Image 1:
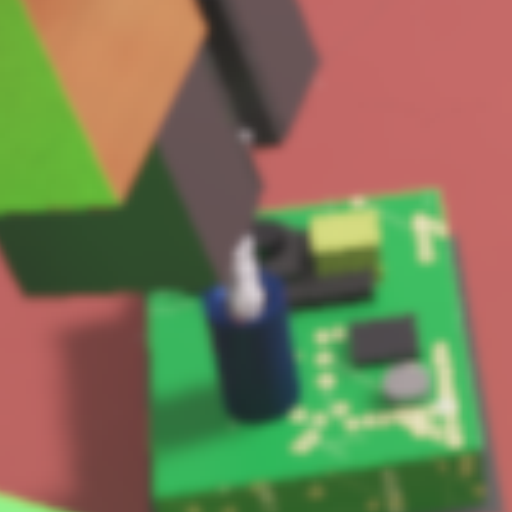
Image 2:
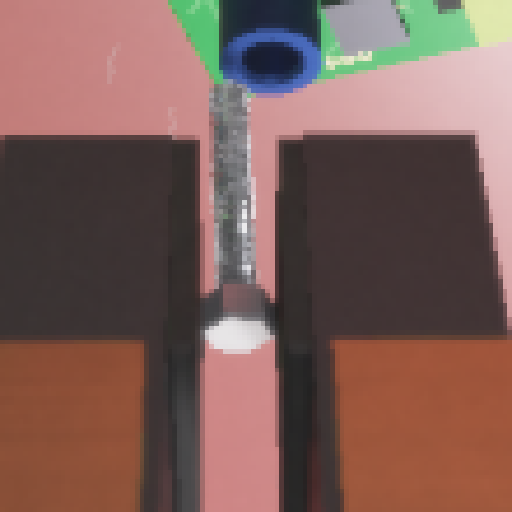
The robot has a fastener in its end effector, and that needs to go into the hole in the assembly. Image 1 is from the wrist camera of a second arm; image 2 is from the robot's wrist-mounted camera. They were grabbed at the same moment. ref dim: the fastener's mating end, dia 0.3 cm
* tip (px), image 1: x=244, y=309
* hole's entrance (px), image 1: x=243, y=297
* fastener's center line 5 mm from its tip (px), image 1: x=237, y=269
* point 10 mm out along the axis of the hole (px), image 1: x=227, y=218
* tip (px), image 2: x=228, y=91
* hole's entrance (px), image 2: x=270, y=63
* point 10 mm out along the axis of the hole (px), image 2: x=273, y=171
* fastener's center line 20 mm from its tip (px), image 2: x=237, y=326
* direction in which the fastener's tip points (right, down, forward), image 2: [-0.03, -0.73, 0.69]
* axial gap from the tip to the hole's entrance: 1.6 mm
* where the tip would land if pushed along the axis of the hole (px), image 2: x=228, y=74
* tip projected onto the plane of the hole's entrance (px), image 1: x=246, y=321

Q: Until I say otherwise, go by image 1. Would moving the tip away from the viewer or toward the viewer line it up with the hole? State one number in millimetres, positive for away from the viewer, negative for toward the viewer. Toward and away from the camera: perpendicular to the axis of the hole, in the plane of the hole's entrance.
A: 3.4

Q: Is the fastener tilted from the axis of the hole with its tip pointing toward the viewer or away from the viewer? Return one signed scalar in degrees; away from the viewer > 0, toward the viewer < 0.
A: -1
